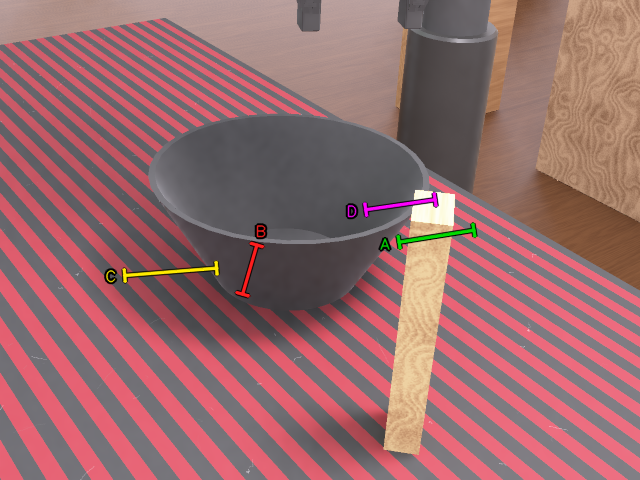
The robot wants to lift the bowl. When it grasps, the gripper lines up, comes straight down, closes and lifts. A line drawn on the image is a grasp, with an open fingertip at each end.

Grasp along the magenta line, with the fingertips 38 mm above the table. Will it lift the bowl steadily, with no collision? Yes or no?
No
